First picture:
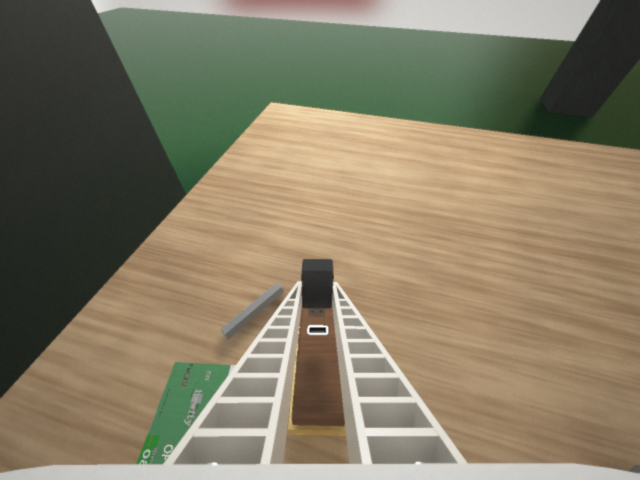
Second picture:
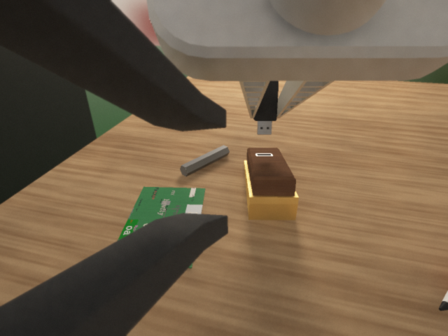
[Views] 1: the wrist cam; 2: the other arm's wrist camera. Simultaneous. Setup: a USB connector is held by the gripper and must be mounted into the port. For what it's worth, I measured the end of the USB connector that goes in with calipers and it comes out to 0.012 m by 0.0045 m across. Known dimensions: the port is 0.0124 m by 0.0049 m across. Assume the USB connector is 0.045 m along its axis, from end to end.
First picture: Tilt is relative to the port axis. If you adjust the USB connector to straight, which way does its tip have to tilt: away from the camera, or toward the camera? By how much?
Away from the camera, 2 degrees
